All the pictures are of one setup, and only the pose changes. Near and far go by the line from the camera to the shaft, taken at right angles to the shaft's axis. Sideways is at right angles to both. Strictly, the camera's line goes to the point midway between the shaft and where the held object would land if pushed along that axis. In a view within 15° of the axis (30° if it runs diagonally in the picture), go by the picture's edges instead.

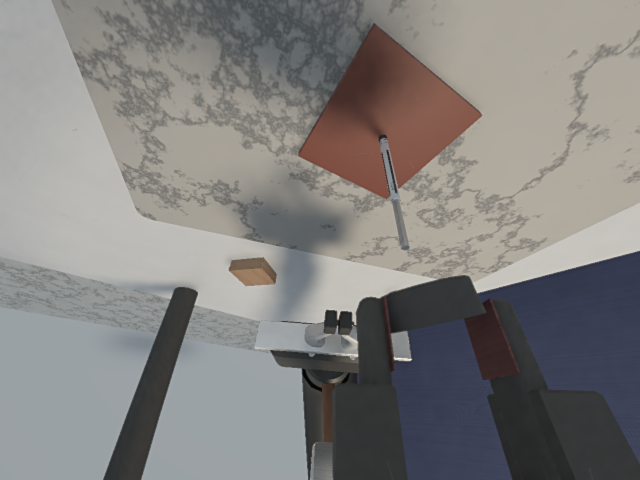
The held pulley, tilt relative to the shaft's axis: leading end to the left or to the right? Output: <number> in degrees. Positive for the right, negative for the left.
-8
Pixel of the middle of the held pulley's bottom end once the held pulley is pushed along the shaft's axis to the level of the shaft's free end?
[411, 248]

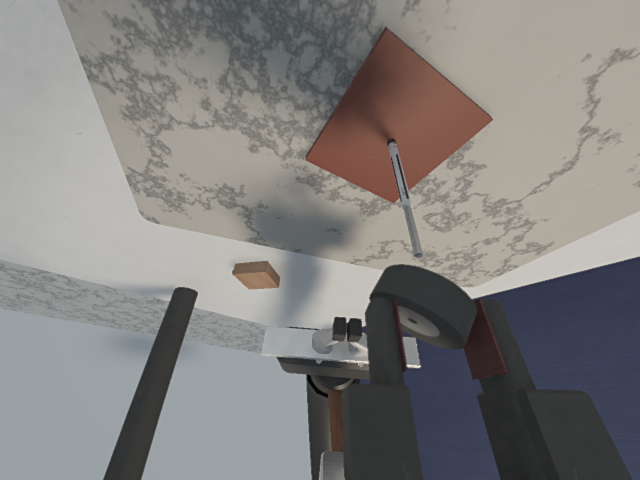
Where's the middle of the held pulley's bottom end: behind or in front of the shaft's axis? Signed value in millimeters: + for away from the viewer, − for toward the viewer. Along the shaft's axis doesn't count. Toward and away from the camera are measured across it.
+1
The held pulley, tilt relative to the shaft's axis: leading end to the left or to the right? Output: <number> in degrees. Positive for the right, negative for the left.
+32
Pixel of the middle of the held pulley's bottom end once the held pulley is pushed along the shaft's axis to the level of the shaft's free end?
[417, 257]
